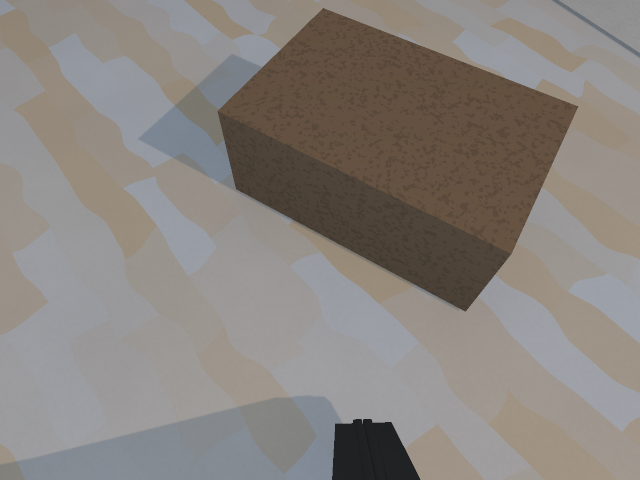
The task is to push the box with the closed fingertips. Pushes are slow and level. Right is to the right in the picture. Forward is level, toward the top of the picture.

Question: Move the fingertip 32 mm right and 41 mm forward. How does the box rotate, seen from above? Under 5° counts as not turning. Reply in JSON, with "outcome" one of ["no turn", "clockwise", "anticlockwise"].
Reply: {"outcome": "anticlockwise"}
